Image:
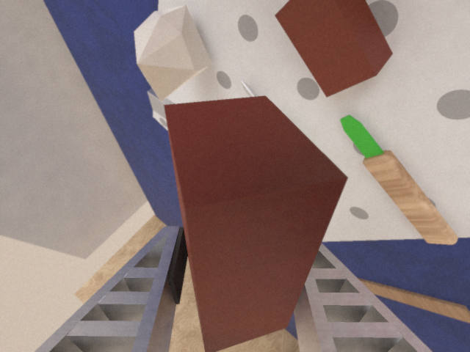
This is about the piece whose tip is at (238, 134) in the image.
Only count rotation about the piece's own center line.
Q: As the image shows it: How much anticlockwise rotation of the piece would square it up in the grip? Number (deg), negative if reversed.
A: -17.0
